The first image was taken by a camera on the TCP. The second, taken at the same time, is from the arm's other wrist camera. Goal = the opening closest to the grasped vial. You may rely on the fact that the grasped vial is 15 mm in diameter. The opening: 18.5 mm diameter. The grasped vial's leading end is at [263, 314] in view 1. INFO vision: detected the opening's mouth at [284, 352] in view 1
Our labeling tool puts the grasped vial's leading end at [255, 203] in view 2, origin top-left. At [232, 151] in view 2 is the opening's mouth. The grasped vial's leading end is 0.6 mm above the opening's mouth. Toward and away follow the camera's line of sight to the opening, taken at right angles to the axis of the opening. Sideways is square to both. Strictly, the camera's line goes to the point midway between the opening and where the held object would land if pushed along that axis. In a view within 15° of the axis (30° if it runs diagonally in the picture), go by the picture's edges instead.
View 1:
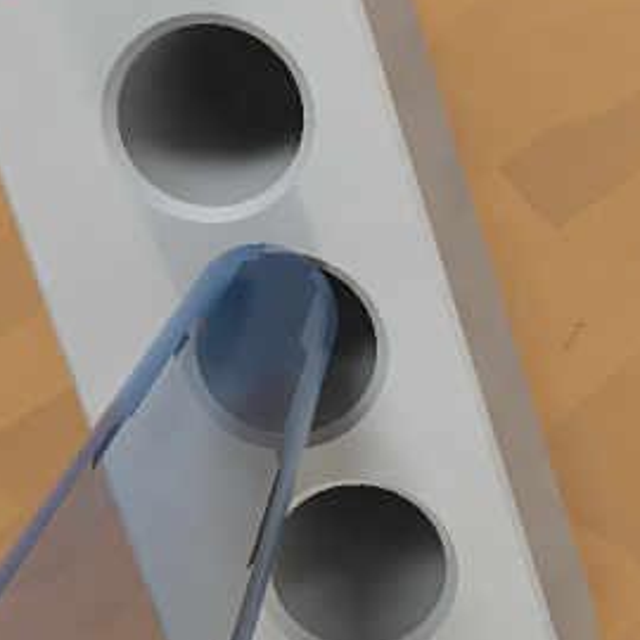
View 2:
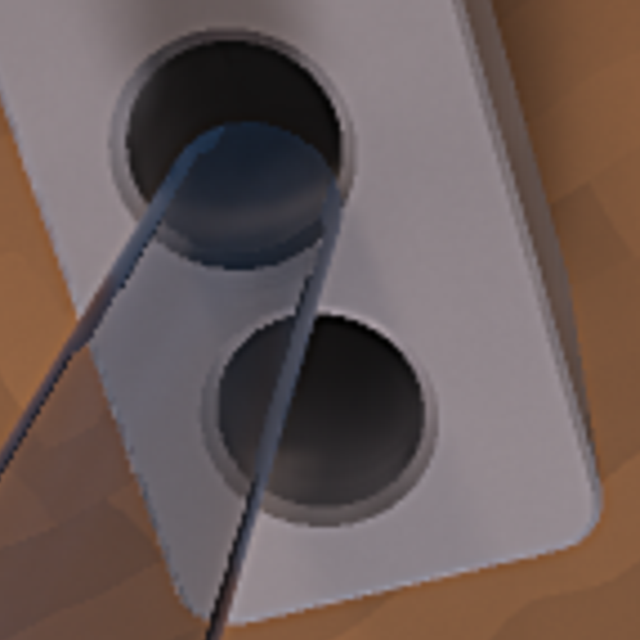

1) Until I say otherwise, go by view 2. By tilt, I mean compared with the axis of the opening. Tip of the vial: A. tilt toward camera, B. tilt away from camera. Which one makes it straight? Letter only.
B
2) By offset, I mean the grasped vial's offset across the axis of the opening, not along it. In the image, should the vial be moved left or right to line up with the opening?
Left
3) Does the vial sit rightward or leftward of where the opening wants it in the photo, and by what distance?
Rightward, 4 mm
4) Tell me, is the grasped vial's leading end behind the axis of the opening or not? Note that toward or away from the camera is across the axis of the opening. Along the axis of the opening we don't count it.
yes
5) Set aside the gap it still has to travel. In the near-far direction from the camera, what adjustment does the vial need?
Move it nearer the camera.
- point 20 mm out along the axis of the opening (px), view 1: [249, 442]
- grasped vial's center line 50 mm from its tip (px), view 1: [152, 551]
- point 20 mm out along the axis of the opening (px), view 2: [189, 232]
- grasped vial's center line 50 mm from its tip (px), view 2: [100, 555]
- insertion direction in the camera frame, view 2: [0.05, -0.24, 0.97]
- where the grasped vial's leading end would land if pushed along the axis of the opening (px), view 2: [256, 200]
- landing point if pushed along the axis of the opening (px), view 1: [264, 312]
